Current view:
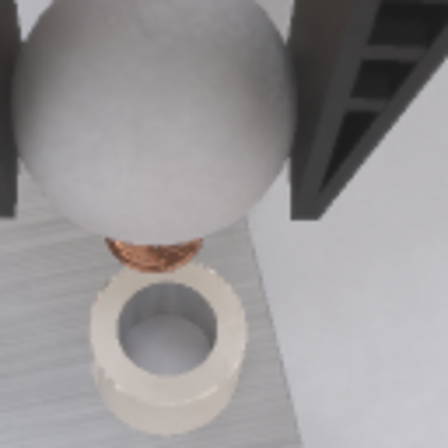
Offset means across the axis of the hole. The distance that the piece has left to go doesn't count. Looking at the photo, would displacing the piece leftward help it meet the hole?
No
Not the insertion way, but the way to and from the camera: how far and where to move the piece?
5 mm closer to the camera
